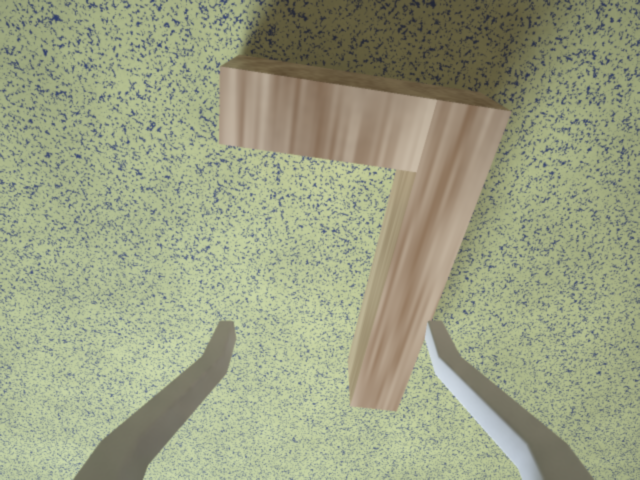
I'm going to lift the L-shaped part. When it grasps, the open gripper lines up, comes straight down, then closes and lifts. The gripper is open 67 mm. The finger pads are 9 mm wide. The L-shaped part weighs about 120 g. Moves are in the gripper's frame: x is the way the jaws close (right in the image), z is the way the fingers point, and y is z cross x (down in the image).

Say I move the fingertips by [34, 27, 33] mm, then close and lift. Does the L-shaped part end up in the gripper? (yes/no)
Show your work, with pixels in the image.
Open fingertips: [330, 323] and [478, 322]
Their height above the table: 36 mm
Way in: clear.
Between the pads: nothing. They close 3 mm short of it.
Answer: no
